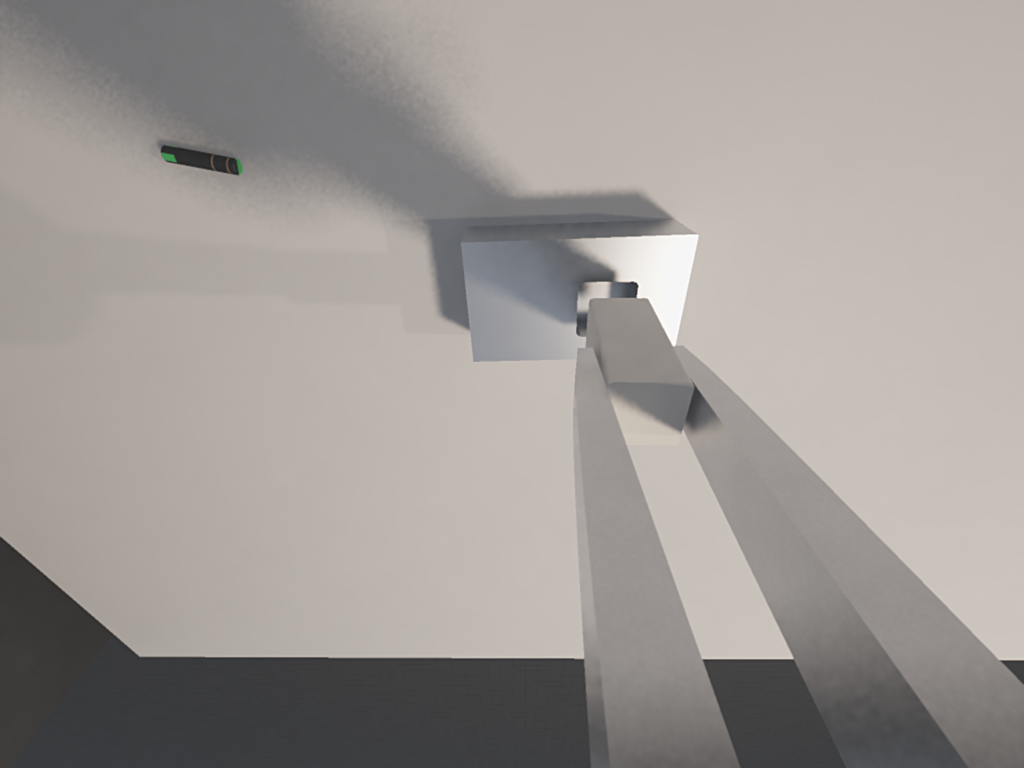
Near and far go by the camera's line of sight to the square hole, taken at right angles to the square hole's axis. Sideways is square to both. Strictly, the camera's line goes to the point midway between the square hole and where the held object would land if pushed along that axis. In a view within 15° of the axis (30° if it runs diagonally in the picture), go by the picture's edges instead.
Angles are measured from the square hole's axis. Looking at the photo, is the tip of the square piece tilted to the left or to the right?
To the right.

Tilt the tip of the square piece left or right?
Left

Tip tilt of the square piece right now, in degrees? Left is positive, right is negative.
-3°

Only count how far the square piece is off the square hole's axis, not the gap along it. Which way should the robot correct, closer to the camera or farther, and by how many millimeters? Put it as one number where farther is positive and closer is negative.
-1 mm

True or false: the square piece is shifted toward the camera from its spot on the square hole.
False

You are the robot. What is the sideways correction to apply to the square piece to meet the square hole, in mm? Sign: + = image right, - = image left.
-1 mm
